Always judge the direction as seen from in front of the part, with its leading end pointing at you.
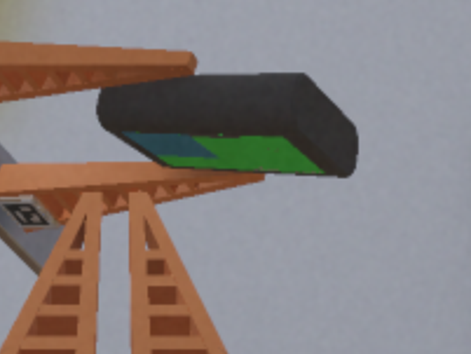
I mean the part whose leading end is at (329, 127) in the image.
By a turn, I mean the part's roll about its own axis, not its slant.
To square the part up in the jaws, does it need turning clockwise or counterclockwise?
clockwise

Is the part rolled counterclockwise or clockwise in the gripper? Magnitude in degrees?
counterclockwise, 17°
